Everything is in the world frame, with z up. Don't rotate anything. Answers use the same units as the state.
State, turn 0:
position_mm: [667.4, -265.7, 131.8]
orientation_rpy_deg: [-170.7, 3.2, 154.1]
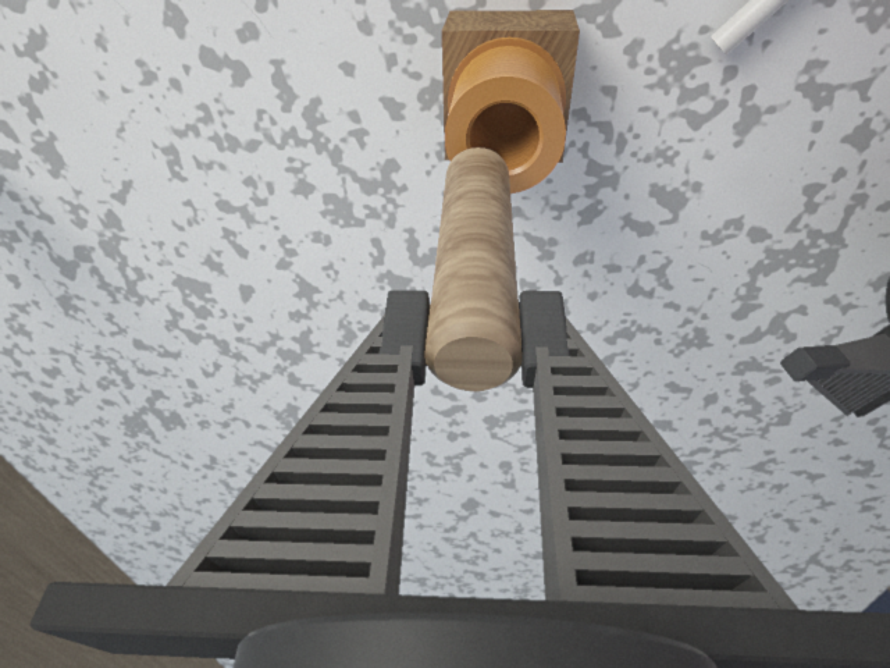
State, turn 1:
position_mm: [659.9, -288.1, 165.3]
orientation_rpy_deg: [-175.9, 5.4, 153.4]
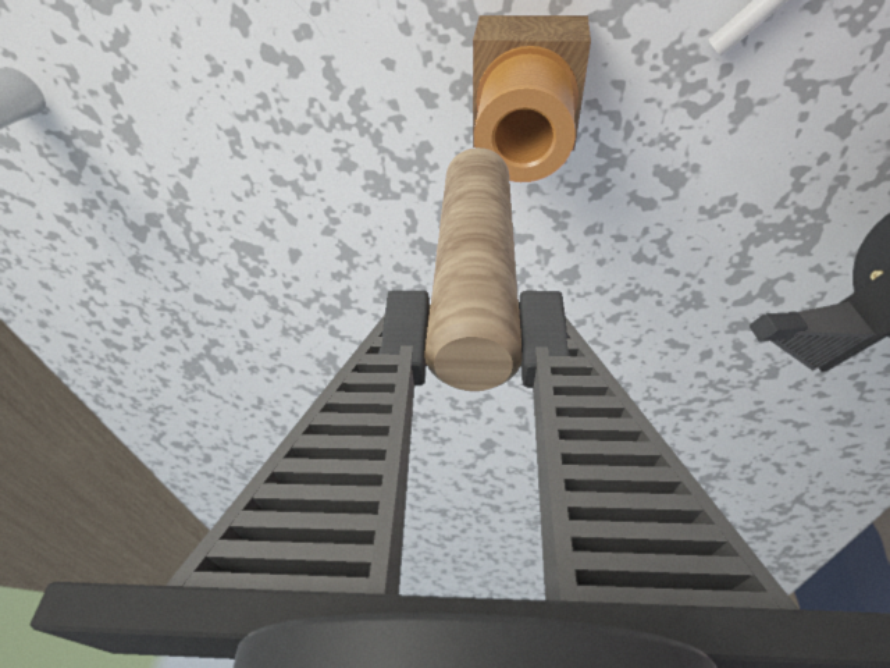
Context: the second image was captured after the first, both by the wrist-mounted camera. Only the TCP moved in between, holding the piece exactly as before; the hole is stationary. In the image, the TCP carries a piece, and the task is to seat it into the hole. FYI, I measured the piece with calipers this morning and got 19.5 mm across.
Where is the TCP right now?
[659.9, -288.1, 165.3]
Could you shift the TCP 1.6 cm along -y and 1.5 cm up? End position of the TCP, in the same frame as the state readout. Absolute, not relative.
[659.9, -304.1, 180.3]
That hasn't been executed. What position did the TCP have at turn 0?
[667.4, -265.7, 131.8]
